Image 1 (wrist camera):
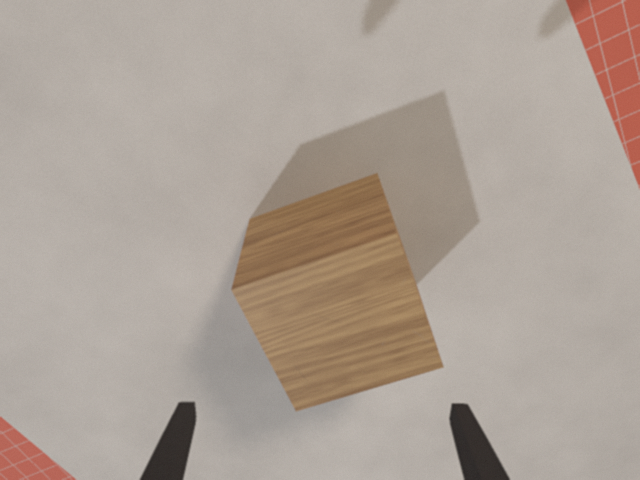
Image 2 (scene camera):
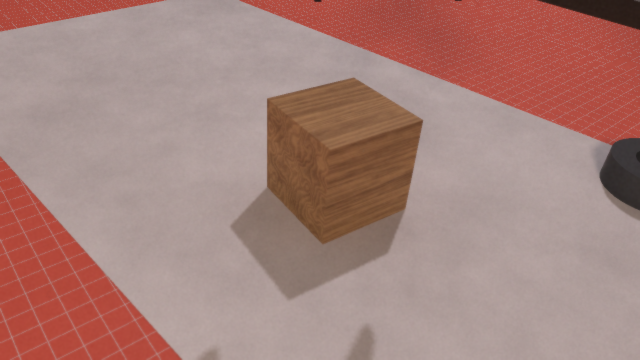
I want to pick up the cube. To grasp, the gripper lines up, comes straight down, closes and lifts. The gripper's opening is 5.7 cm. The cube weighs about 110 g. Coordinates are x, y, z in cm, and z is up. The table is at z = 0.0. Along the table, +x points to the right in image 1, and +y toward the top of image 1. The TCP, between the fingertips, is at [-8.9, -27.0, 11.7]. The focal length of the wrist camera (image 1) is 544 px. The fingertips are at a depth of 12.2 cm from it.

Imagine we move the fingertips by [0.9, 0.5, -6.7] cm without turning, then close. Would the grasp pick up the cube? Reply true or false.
false
